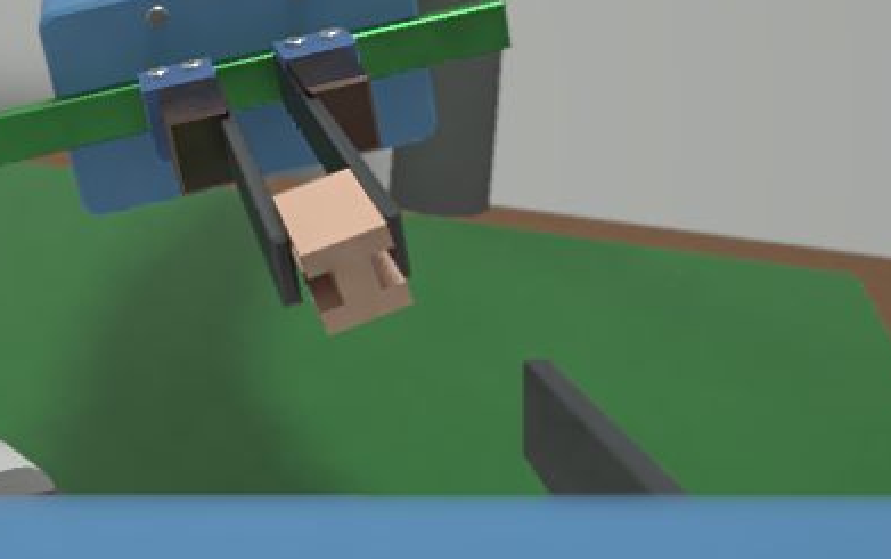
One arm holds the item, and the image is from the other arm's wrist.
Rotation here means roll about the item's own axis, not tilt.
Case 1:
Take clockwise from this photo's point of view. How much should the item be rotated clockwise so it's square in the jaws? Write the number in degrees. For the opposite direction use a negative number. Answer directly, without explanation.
8

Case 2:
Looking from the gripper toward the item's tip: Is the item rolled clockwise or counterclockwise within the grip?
clockwise
